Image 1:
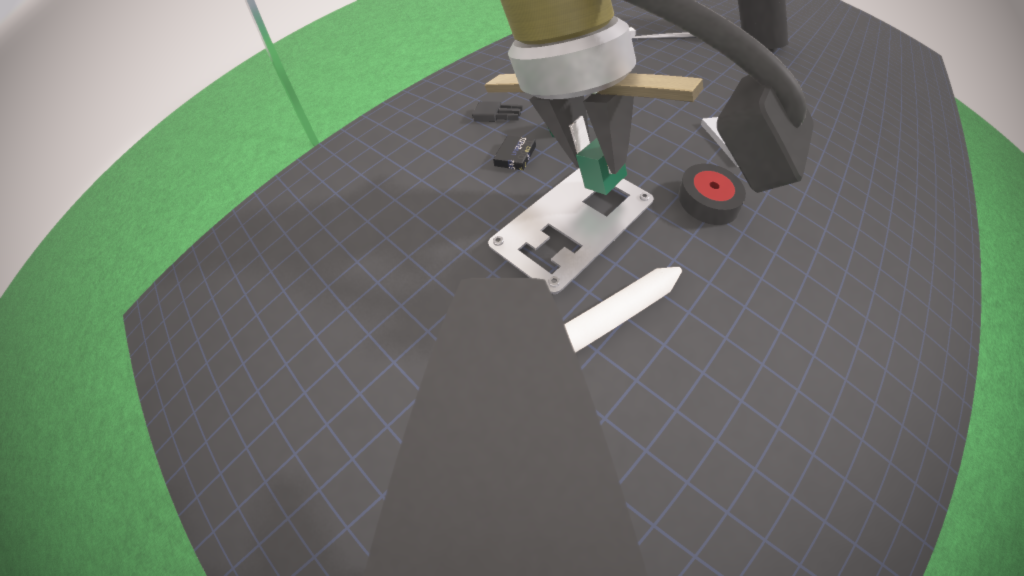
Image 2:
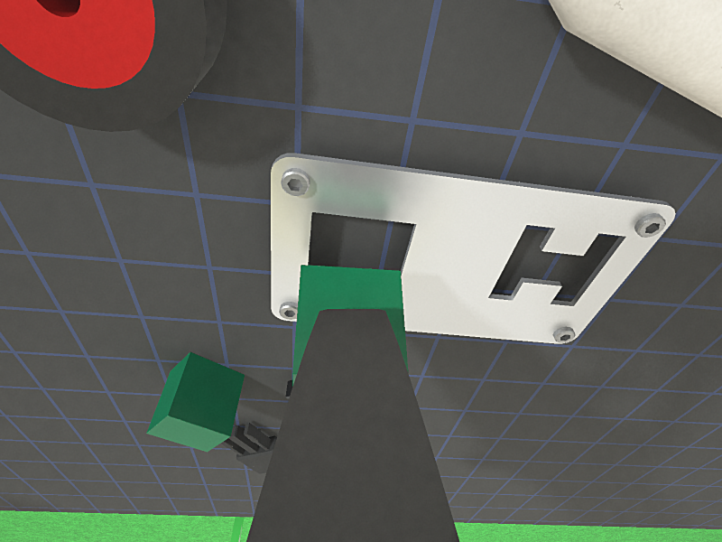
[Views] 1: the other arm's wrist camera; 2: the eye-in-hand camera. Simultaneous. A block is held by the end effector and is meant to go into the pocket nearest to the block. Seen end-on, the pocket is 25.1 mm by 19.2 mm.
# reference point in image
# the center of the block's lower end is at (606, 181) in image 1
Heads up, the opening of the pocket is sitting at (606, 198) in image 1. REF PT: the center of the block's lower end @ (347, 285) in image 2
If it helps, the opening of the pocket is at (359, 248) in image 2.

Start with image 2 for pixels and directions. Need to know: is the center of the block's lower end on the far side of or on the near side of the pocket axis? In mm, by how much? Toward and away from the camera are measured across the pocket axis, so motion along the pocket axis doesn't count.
far side, 2.5 mm
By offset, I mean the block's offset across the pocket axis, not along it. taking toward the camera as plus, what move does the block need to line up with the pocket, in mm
+2.5 mm
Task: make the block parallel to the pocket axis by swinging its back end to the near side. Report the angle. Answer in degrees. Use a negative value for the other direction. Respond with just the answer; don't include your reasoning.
16
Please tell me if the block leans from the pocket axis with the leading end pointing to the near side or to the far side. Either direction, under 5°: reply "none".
near side
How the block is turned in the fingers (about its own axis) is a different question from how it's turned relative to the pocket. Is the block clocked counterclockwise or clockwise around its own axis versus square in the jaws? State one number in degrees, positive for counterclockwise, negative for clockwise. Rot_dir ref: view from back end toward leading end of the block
-7
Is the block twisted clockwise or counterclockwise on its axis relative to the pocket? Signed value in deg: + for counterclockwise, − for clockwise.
1
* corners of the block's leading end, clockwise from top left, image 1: (584, 188), (606, 169), (627, 175), (606, 195)
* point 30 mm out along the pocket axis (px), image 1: (609, 160)
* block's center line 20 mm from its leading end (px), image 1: (599, 153)
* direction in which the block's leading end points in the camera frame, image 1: [0.31, 0.65, 0.69]
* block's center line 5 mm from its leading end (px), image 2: (347, 304)
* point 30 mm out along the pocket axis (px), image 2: (360, 346)
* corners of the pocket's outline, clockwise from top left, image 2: (311, 212), (416, 224), (399, 280), (307, 271)
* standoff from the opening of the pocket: 10.5 mm
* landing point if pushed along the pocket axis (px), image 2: (348, 256)
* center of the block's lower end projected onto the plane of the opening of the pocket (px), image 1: (605, 194)
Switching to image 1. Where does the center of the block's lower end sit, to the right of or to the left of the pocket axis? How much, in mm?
left, 1.0 mm
